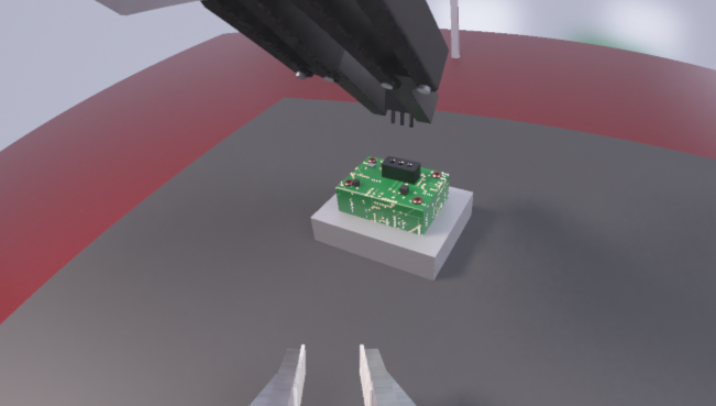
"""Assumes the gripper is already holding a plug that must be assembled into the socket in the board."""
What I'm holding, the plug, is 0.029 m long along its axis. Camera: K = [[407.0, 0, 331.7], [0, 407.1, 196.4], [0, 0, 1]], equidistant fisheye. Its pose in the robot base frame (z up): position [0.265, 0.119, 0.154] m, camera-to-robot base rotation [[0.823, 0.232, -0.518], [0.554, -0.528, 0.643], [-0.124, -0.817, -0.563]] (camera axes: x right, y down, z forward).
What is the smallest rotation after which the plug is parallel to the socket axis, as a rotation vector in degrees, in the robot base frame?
[6, -2, 0]
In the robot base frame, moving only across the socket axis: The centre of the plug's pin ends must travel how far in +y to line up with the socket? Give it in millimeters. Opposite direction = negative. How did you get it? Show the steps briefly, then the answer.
Move right ≈ -1.5 mm, along [0.89, 0.45, 0.00]
Move away from the camera ≈ 6.2 mm, along [-0.45, 0.89, 0.00]
y: -1.5 × 0.45 + 6.2 × 0.89 = 4.8 mm
Final answer: 4.8
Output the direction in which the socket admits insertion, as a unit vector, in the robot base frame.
[0.00, 0.00, -1.00]
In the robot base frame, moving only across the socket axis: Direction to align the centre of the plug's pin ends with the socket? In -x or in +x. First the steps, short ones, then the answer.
Move right ≈ -1.5 mm, along [0.89, 0.45, 0.00]
Move away from the camera ≈ 6.2 mm, along [-0.45, 0.89, 0.00]
x: -1.5 × 0.89 + 6.2 × -0.45 = -4.1 mm
Final answer: -x
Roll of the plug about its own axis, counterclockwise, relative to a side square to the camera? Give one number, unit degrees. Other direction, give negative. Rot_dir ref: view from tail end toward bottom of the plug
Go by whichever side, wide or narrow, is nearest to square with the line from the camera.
-26
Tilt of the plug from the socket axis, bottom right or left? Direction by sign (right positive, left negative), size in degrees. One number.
-5
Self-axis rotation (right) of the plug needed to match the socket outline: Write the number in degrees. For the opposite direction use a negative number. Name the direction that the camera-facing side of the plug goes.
1
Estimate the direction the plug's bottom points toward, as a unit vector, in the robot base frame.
[-0.03, -0.11, -0.99]
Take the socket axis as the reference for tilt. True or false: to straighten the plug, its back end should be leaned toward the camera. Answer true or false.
true
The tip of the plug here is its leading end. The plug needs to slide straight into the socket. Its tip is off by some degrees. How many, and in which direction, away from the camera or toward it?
5 degrees, toward the camera.
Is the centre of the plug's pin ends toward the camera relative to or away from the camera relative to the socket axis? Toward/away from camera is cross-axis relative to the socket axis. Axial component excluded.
toward
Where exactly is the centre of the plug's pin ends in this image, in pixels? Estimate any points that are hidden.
(402, 124)
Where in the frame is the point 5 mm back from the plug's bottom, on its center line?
(402, 115)
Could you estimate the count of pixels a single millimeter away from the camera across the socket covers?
0.9
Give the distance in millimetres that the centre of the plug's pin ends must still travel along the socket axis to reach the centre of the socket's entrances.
25.8 mm
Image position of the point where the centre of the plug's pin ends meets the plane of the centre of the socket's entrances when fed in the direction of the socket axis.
(403, 169)
